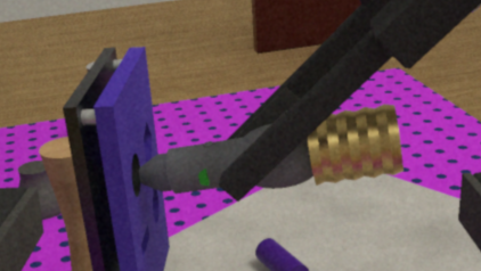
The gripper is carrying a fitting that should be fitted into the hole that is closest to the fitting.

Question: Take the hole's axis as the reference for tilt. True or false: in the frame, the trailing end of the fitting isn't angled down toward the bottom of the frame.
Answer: True
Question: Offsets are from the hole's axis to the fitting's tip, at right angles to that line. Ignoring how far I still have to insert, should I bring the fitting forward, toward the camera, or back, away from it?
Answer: I should bring it forward.
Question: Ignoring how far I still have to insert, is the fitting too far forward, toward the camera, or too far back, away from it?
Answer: It's too far back.
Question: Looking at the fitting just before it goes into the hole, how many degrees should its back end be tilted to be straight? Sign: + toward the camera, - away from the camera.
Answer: -6°
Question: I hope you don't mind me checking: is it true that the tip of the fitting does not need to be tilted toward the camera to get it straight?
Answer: No
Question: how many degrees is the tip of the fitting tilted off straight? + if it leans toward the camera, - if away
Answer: -6°
